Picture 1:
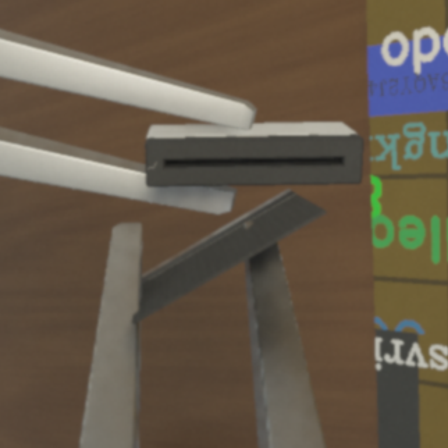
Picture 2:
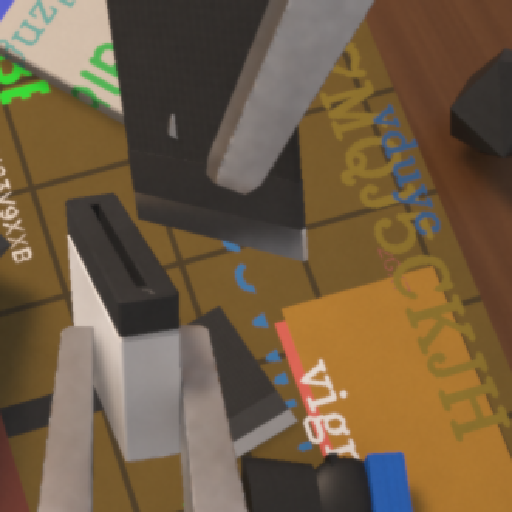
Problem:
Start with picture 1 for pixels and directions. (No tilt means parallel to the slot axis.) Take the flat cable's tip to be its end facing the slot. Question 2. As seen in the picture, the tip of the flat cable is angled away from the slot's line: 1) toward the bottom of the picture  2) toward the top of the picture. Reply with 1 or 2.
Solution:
1
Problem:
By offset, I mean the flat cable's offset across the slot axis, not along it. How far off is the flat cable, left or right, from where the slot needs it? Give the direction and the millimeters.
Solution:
6.1 mm left
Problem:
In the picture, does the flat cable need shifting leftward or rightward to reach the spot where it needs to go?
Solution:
It needs shifting rightward.
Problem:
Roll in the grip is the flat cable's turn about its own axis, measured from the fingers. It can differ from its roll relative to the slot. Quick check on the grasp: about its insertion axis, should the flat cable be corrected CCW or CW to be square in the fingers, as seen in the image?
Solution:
CW
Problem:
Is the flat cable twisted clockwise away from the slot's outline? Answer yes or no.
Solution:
No
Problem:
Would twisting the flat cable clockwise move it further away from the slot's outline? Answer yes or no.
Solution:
No
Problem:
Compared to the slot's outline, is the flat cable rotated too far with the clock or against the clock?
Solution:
against
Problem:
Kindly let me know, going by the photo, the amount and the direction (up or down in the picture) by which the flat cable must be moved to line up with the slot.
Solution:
Up, 12.0 mm
